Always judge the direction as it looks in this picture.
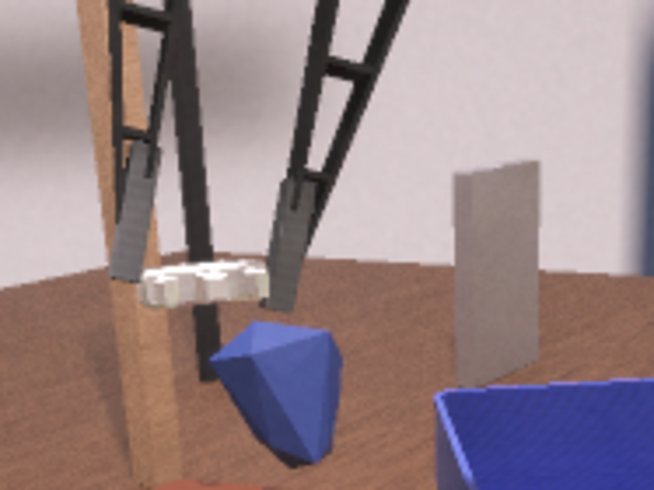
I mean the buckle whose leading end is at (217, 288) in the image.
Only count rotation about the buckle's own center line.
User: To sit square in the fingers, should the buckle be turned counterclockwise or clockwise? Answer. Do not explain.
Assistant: Clockwise
